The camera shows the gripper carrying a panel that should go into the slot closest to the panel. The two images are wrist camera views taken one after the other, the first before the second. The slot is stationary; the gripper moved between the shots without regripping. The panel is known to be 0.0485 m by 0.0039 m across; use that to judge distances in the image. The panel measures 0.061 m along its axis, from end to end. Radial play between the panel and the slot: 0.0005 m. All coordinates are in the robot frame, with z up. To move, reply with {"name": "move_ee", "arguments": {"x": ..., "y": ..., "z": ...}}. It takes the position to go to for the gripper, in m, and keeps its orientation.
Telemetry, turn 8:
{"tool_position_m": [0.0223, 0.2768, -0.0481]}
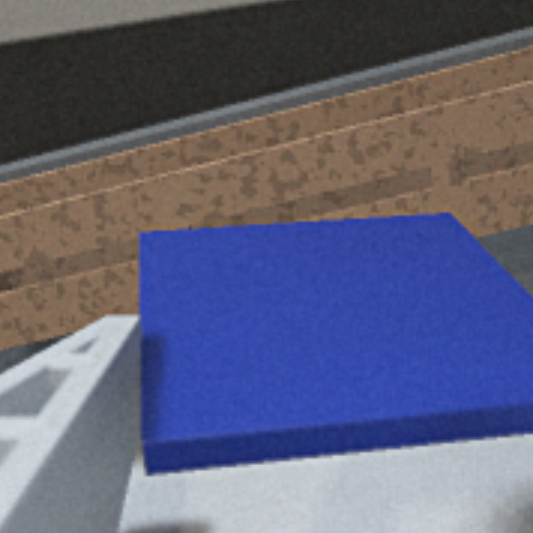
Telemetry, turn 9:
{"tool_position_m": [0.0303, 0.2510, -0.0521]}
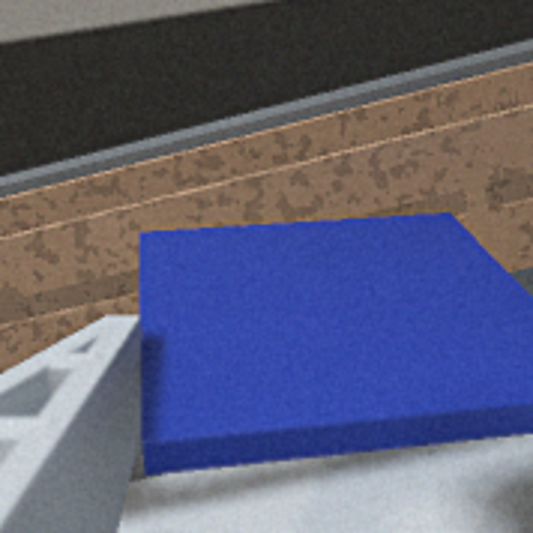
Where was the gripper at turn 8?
[0.0223, 0.2768, -0.0481]
